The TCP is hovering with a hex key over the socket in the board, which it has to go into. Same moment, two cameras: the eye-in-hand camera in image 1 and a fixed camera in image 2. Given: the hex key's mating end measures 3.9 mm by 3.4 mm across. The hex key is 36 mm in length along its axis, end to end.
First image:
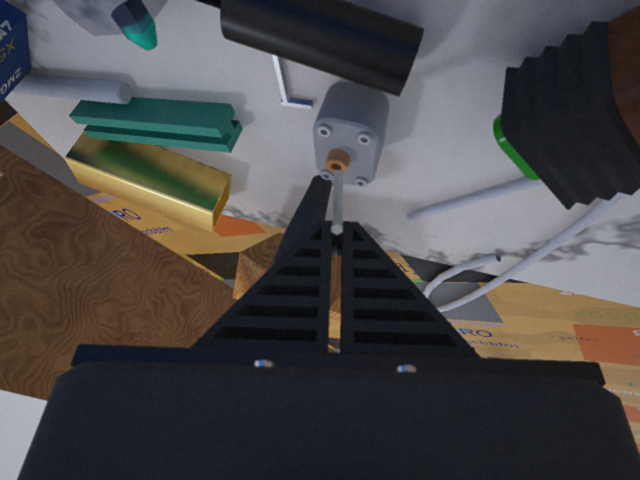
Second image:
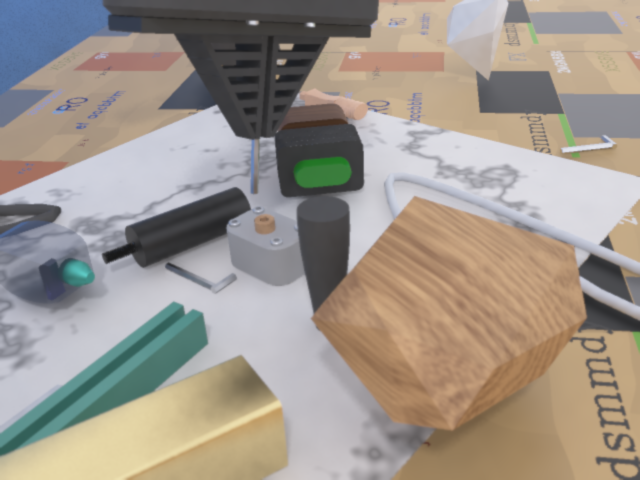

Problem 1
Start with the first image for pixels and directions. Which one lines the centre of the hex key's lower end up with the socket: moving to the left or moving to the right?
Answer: Left
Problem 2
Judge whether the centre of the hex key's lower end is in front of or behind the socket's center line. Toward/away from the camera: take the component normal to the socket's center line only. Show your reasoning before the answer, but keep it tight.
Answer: The first image: tip at [338, 172], socket at [335, 167]
The second image: tip at [254, 193], socket at [264, 218]
Let g be the gap along the axis, d the offset away from the first image's camera, and s the offset to the right in the first image
s ≈ 1.7 mm
In the first image it looks 1.6 mm out along the axis: 0.81 g + 0.59 d = 1.6
In the second image it looks 12.3 mm out along the axis: 0.87 g - 0.42 d + 0.25 s = 12.3
Solving: g = 9.0 mm, d = -9.6 mm
Answer: In front
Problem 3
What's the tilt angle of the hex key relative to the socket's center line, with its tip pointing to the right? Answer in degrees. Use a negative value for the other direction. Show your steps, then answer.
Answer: Tip at [338, 172]
30 mm back along its center line: [337, 239]
If it were straight, that would be at [316, 240]
The difference has a component of 19.3 px to the right
At about 2.92 px/mm, that's 19.3 / 2.92 = 6.6 mm
Its back end leans asin(6.6 / 30) = 13° that way, so its tip points to the left
Answer: -13
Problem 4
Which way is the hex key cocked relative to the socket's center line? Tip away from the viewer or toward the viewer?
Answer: Away
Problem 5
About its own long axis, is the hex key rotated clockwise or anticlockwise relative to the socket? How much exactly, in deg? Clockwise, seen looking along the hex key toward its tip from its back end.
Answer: Can't tell exactly from this view: somewhere between 15° clockwise and 26° anticlockwise. I'd look again from closer, or from another side.
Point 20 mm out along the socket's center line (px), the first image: [322, 207]
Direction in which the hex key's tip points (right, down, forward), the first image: [0.04, -0.84, 0.54]
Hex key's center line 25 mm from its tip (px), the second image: [255, 140]
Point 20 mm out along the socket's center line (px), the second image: [260, 180]
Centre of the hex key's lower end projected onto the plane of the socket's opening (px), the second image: [256, 210]
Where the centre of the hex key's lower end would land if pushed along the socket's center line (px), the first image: [344, 154]
